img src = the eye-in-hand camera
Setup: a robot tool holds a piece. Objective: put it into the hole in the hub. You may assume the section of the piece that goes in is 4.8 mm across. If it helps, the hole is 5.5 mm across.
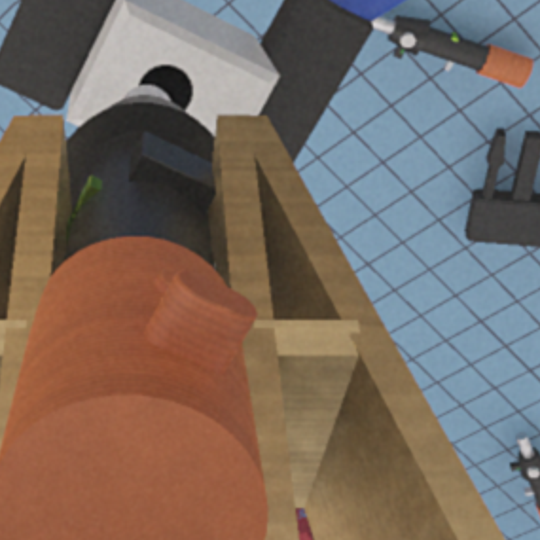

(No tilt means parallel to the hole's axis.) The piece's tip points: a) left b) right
b
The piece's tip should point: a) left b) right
a
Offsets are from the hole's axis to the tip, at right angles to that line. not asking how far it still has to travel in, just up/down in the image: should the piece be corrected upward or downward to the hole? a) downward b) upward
a
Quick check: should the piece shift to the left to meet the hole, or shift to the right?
It should shift to the right.
